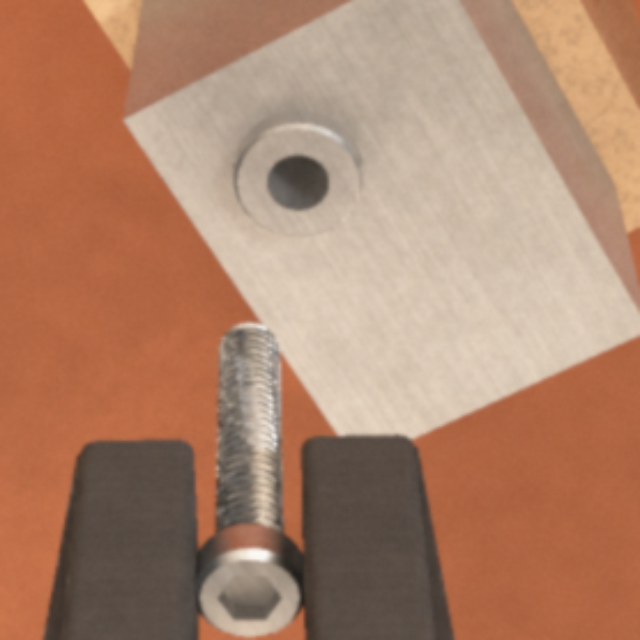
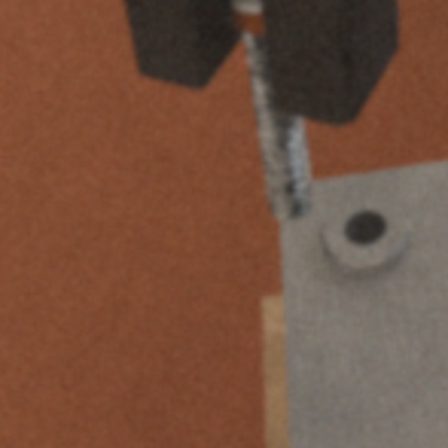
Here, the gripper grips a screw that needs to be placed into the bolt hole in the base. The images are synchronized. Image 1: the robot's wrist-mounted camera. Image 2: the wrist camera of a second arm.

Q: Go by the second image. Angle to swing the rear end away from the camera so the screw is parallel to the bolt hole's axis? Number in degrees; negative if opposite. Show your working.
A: Tip at [291, 205]
10 mm back along its center line: [284, 152]
If it were straight, that would be at [282, 152]
The difference has a component of 0.9 px nearer to the camera
At about 5.65 px/mm, that's 0.9 / 5.65 = 0.2 mm
Its rear end leans asin(0.2 / 10) = 1° that way, so its tip points further from the camera
So: +1

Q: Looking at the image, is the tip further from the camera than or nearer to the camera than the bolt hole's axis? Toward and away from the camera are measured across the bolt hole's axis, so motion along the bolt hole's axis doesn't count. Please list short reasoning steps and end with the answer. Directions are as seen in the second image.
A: The second image: tip at [291, 205], bolt hole at [365, 227]
The first image: tip at [249, 346], bolt hole at [298, 183]
Let g be the gap along the axis, d the offset away from the second image's camera, and s the offset to the right in the second image
s ≈ -9.5 mm
In the second image it looks 4.4 mm out along the axis: 0.66 g + 0.75 d + 0.03 s = 4.4
In the first image it looks 15.9 mm out along the axis: 0.47 g - 0.73 d - 0.49 s = 15.9
Solving: g = 14.2 mm, d = -6.3 mm
So: Nearer

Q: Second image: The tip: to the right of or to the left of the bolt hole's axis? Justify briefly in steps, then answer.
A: Tip at [291, 205], bolt hole at [365, 227]
Gap along the axis ≈ 14.2 mm
Pushed straight in, it lands at [303, 275]
Its miss has a component of 68.1 px to the left
Scale that way ≈ 7.16 px/mm
Offset = 68.1 / 7.16 = 9.5 mm
So: Left

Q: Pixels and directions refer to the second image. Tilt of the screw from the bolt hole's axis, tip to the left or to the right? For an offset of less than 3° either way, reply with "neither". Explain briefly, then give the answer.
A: Tip at [291, 205]
10 mm back along its center line: [284, 152]
If it were straight, that would be at [282, 152]
The difference has a component of 1.7 px to the right
At about 7.82 px/mm, that's 1.7 / 7.82 = 0.2 mm
Its rear end leans asin(0.2 / 10) = 1° that way, so its tip points to the left
So: neither
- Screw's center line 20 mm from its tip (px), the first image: [249, 466]
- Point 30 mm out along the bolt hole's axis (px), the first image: [295, 343]
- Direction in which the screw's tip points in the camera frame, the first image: [-0.02, -0.54, 0.84]
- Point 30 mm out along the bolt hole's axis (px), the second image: [344, 73]
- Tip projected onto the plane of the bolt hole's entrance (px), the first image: [252, 272]
